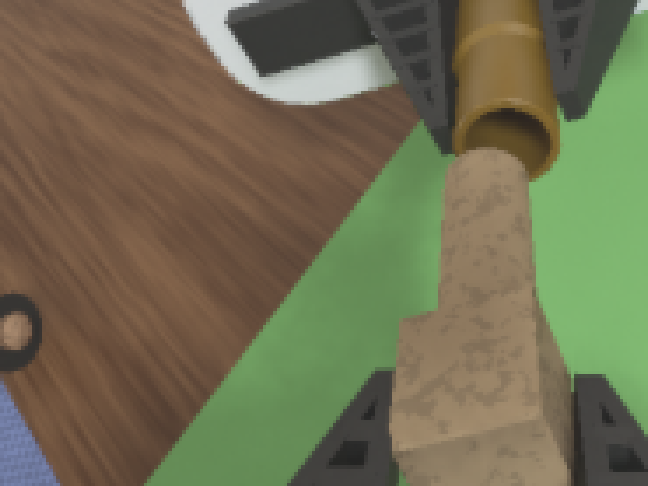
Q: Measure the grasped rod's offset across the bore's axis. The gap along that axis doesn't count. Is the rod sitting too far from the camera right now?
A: Yes
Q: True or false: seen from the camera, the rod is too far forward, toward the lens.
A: False
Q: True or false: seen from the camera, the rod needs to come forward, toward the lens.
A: True
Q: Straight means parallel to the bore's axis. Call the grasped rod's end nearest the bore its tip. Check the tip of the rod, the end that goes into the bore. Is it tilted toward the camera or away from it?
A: Away from it
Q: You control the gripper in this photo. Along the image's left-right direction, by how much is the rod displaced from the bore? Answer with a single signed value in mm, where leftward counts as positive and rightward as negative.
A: +3.7 mm
